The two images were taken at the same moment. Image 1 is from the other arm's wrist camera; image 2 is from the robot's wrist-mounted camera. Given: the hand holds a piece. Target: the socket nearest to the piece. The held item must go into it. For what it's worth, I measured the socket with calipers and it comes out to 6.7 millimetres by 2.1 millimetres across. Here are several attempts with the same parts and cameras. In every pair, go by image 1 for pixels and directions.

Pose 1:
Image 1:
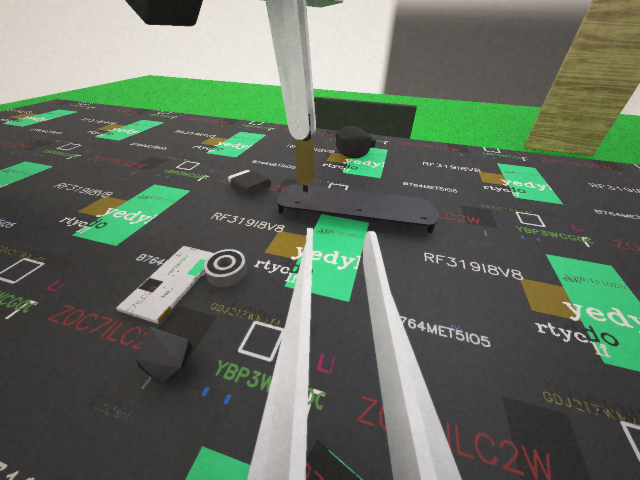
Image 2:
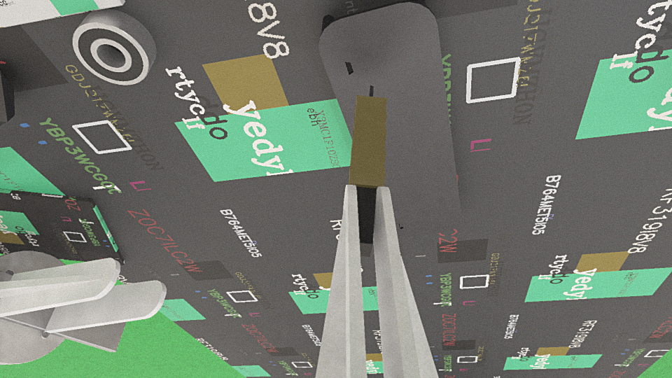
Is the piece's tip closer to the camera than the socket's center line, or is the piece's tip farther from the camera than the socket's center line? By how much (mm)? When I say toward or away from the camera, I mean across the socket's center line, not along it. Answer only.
Farther, 5.6 mm

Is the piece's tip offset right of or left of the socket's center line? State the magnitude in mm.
Right, 8.3 mm

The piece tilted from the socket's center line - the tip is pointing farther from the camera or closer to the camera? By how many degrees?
Farther, 3°

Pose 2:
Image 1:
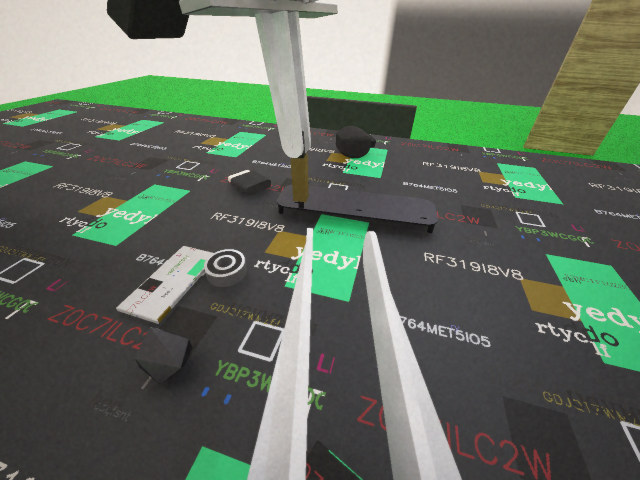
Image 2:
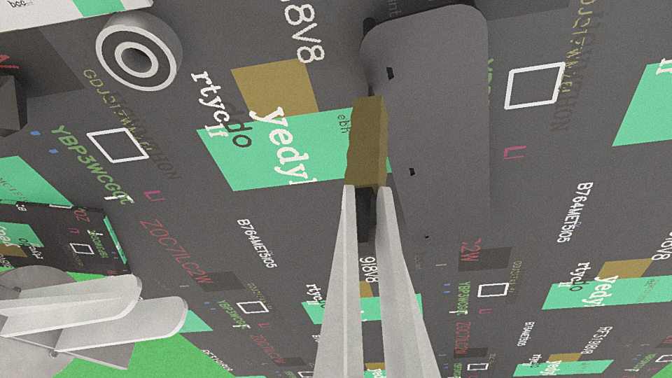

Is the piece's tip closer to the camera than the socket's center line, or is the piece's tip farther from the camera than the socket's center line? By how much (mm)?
Closer, 10.1 mm

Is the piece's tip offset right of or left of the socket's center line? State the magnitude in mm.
Right, 3.6 mm

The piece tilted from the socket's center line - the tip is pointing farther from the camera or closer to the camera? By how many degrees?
Farther, 5°
